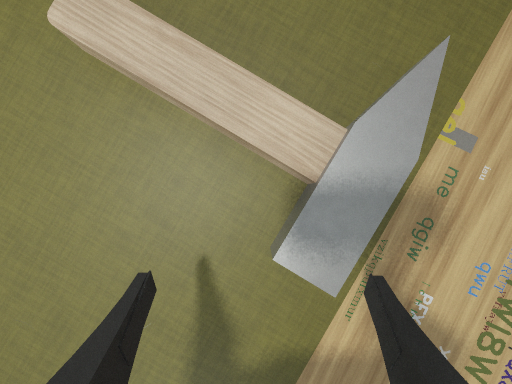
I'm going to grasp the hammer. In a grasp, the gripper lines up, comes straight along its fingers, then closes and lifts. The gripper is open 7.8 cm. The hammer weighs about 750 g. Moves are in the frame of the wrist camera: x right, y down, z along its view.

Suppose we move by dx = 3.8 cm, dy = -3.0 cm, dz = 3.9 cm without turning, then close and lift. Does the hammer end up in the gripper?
Yes.

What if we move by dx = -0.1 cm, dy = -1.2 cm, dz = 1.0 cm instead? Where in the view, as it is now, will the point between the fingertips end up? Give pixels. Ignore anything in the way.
(256, 243)

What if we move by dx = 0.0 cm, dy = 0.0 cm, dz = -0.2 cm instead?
(259, 283)

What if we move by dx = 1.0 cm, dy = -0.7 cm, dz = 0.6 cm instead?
(284, 259)

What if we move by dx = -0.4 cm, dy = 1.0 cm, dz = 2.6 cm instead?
(249, 285)

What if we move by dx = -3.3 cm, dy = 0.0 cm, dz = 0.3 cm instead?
(172, 279)
